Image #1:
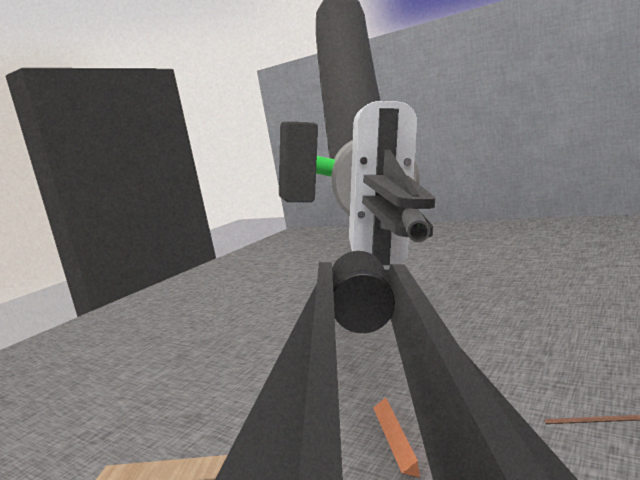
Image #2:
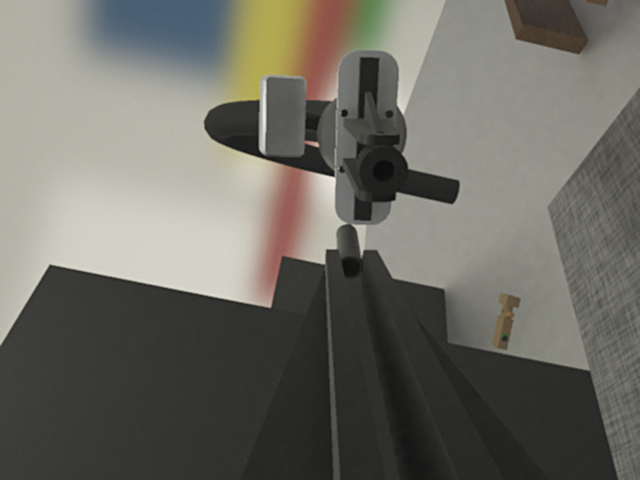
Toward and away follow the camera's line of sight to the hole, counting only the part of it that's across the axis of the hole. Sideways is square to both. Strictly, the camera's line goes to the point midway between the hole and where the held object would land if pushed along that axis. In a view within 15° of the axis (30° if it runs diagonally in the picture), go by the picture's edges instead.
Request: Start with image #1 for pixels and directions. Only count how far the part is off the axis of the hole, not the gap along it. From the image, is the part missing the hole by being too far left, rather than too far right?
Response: No
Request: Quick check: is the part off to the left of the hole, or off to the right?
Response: It's off to the right.
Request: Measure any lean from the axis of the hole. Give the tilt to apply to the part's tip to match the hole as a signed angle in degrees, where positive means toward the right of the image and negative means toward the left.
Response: +3.8°
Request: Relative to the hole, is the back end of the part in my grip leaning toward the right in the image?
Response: Yes
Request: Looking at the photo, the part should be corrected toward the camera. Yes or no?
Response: No
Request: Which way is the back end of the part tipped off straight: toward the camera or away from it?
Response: The back end is tipped away from the camera.
